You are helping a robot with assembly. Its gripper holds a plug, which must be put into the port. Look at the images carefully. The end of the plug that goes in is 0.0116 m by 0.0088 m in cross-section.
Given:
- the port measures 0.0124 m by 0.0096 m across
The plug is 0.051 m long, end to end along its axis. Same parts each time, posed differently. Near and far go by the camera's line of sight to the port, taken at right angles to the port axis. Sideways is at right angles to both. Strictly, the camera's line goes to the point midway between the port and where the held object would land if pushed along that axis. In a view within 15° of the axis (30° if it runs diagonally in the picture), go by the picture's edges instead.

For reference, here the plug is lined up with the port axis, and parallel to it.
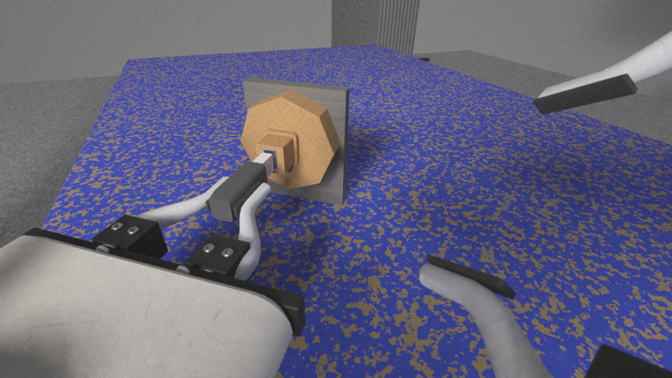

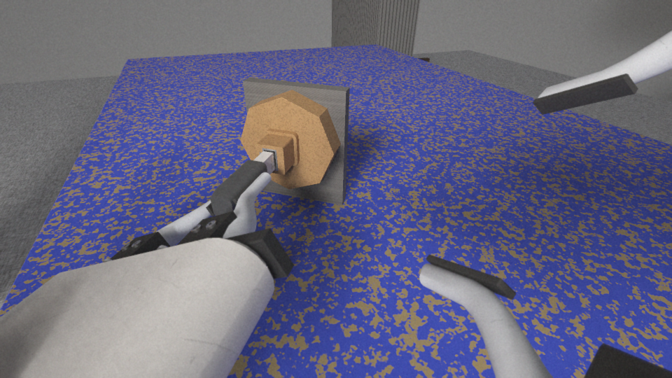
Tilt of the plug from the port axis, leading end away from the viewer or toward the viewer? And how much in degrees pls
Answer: 0°
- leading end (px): [269, 160]
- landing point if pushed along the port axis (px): [269, 159]

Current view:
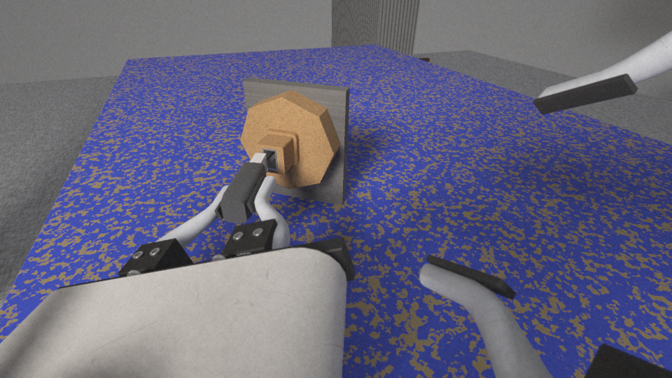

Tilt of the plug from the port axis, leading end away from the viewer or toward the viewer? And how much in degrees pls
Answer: away, 8°
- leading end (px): [261, 161]
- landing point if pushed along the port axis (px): [264, 158]

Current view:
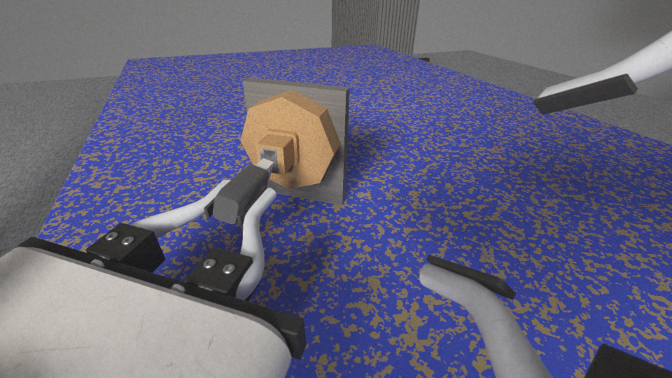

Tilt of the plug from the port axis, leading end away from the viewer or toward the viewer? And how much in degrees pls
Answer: away, 9°
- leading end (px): [266, 168]
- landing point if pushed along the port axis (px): [272, 162]

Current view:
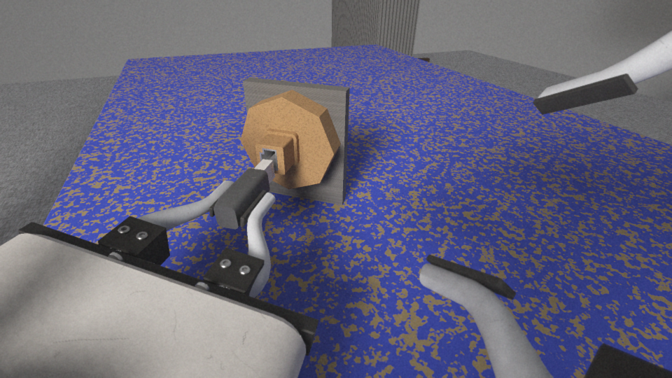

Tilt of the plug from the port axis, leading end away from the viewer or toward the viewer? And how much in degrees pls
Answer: away, 2°
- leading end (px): [269, 167]
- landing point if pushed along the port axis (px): [271, 165]

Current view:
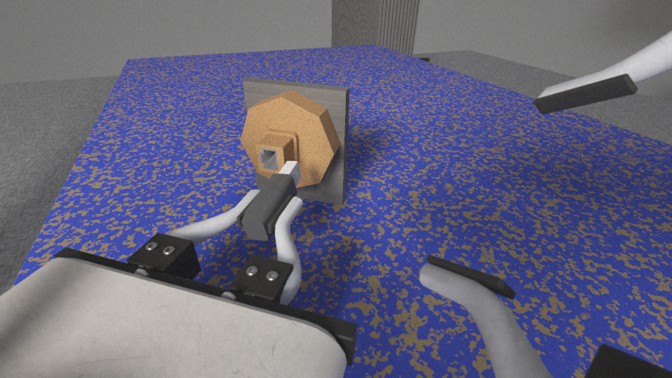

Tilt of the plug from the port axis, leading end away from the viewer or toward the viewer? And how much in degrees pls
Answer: toward, 4°
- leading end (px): [294, 169]
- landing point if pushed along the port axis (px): [298, 164]

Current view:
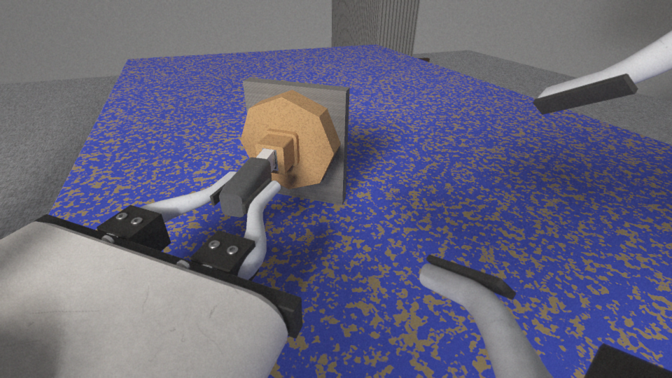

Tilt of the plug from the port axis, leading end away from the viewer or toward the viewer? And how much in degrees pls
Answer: away, 4°
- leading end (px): [269, 157]
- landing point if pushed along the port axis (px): [270, 157]

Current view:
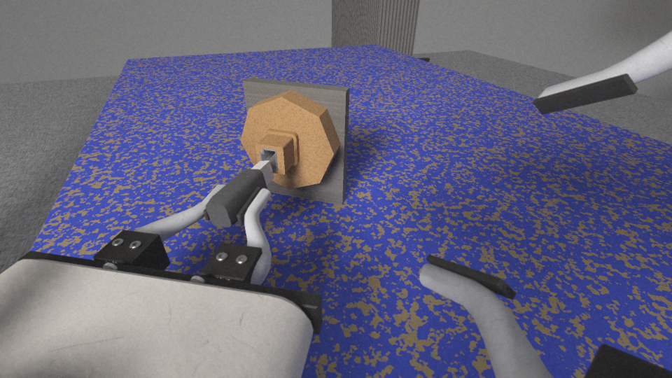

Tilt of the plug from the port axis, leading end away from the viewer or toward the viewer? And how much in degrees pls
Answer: away, 1°
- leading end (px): [267, 169]
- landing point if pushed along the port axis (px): [271, 165]
